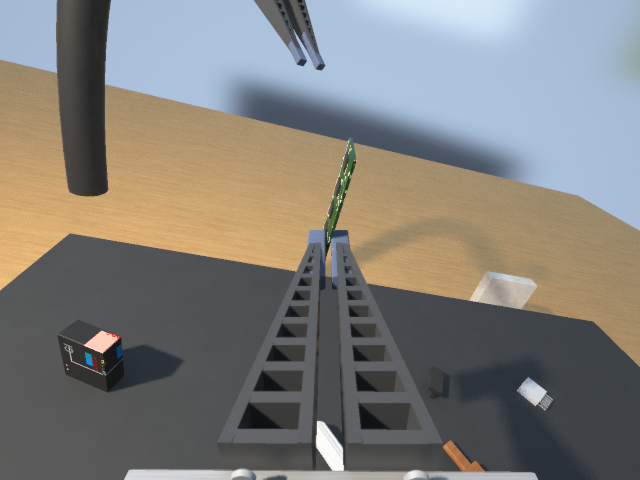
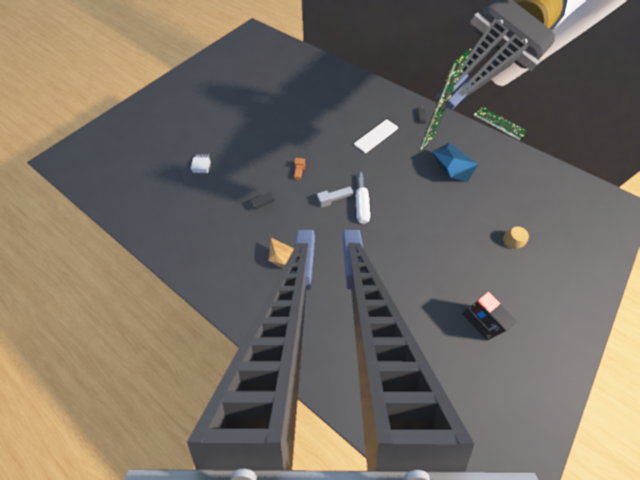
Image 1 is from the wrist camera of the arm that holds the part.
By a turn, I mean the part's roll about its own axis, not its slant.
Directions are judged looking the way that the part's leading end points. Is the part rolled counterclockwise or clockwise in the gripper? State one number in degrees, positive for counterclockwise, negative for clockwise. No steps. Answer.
-14
